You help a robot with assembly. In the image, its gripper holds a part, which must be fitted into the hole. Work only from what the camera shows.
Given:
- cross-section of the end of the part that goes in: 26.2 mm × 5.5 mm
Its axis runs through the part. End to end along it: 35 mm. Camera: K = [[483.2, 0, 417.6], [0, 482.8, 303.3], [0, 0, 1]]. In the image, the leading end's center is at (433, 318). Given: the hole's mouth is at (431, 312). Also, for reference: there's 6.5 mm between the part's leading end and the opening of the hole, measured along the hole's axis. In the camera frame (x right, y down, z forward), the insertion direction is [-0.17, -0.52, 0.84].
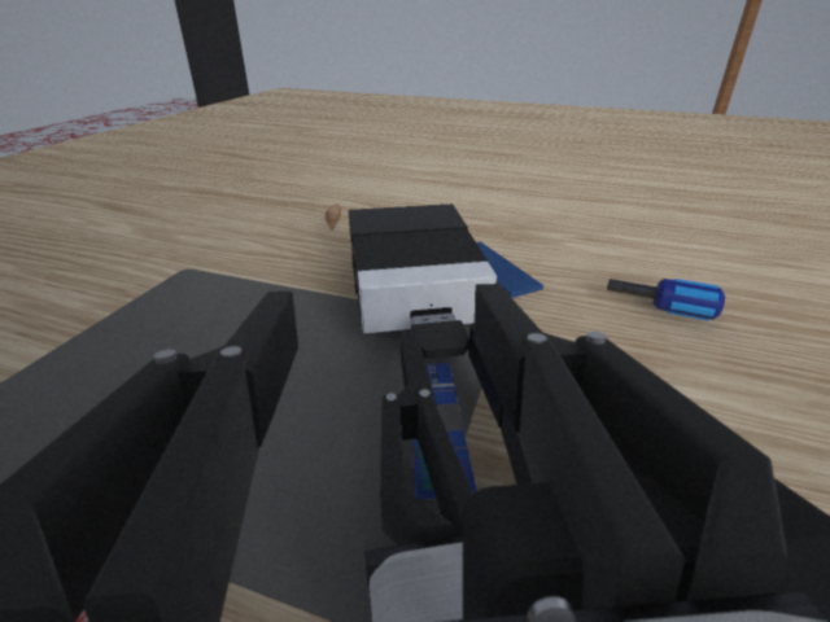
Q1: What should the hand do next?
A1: It's lined up and straight, so slide it straight in.
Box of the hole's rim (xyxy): [410, 307, 451, 318]
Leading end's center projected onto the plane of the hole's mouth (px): (431, 312)
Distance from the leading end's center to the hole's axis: 0.0 mm
